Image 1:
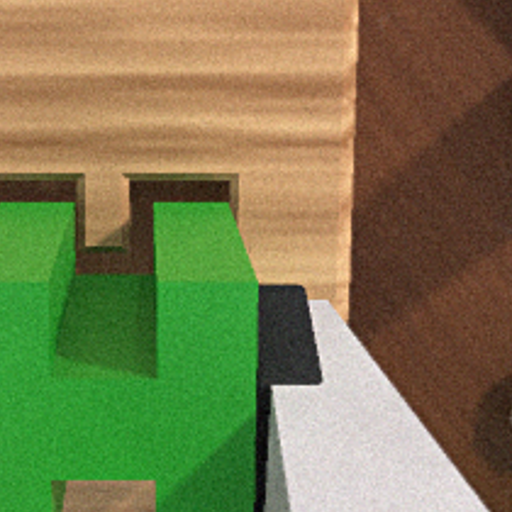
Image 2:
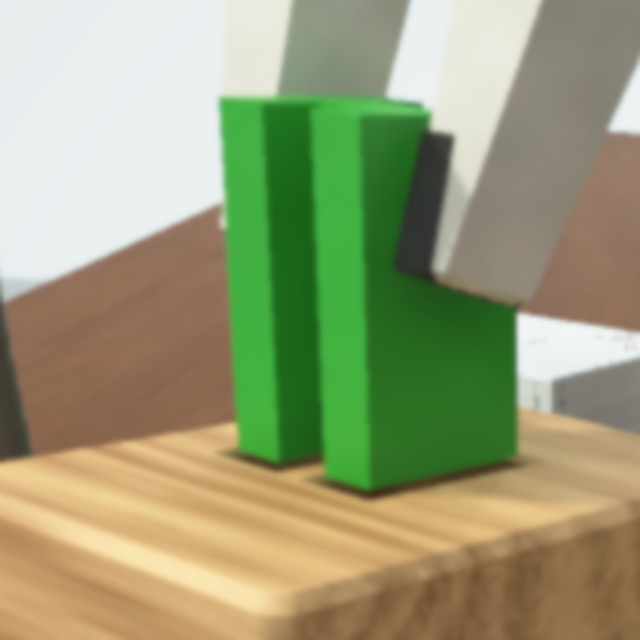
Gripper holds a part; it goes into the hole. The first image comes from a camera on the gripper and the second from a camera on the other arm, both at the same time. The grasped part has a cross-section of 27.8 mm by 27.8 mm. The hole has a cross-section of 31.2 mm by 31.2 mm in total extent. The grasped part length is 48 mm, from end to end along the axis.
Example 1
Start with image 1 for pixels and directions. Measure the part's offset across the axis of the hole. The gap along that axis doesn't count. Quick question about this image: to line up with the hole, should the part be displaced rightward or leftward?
It should be displaced leftward.
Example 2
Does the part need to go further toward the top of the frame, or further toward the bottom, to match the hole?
Further toward the top
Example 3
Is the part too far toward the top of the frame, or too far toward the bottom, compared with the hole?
Too far toward the bottom
